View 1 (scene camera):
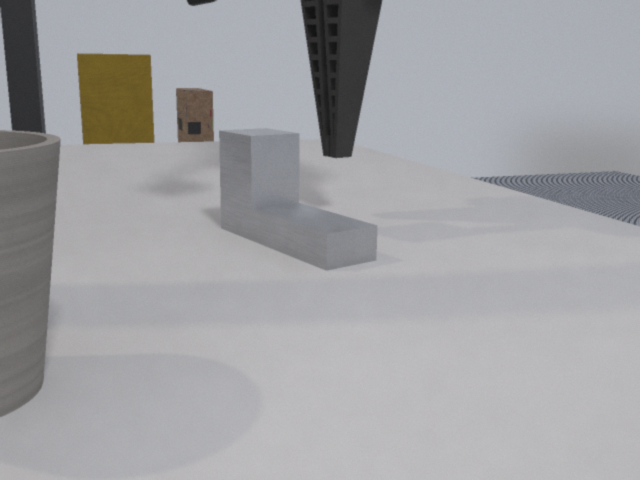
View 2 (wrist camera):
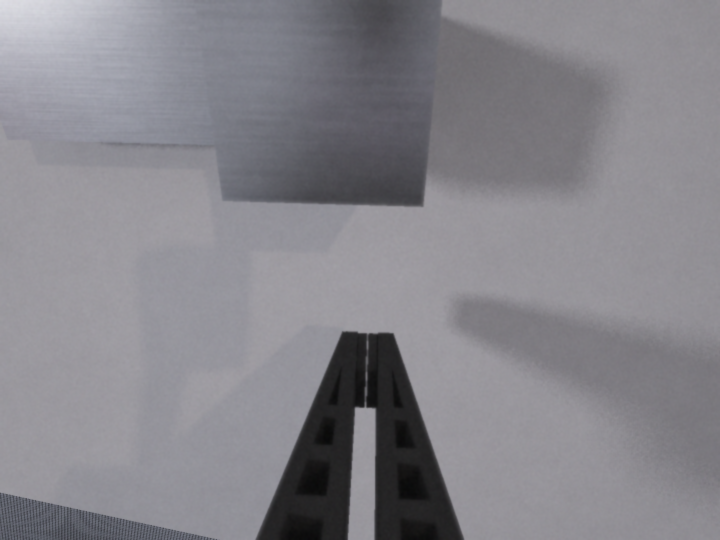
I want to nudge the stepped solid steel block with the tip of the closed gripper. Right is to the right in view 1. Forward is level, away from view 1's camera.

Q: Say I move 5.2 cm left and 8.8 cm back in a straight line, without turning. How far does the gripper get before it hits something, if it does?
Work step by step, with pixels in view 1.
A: Path of the gripper's tip: (337, 156) to (239, 177)
Height above the table: 3.8 cm to 3.8 cm
After 4.3 cm, a finger hits the stepped solid steel block at (296, 132).
Answer: About 4.3 cm
